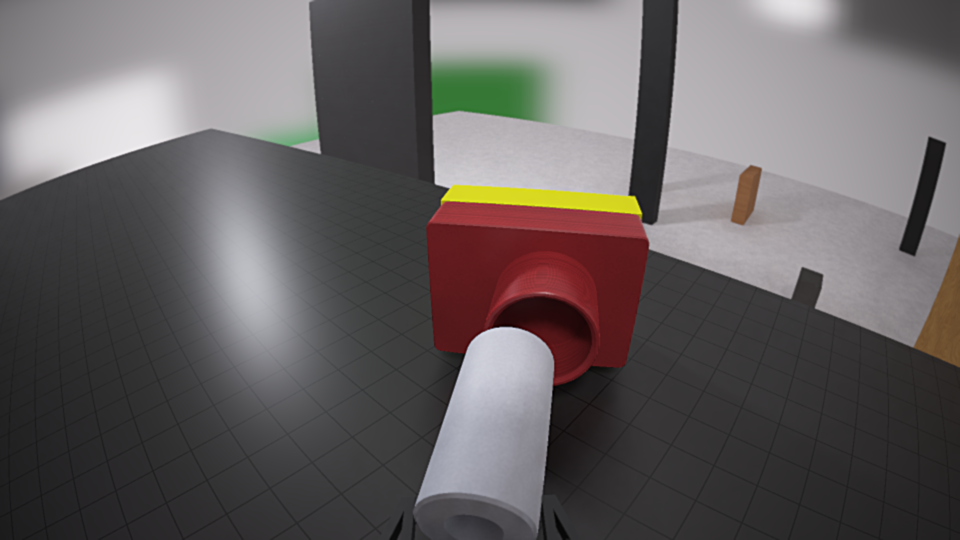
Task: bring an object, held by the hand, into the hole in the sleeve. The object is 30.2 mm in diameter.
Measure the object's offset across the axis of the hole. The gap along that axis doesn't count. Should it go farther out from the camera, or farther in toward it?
Farther in toward the camera, 4 mm.
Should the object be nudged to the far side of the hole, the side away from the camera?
No
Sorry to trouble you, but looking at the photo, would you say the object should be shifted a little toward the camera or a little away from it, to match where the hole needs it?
toward
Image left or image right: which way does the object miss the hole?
Image left
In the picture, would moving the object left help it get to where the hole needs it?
No
